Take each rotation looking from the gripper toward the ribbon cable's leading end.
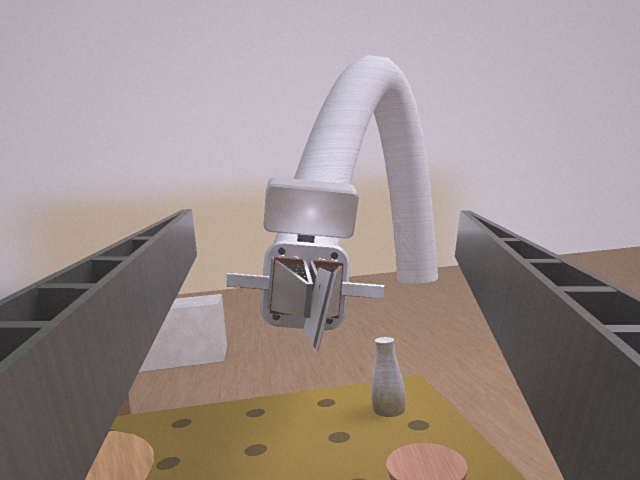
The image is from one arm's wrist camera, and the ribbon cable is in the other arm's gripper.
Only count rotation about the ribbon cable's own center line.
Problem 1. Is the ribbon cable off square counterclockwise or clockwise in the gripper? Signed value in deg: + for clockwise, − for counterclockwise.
-9

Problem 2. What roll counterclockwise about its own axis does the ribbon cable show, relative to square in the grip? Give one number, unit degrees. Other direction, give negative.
+9
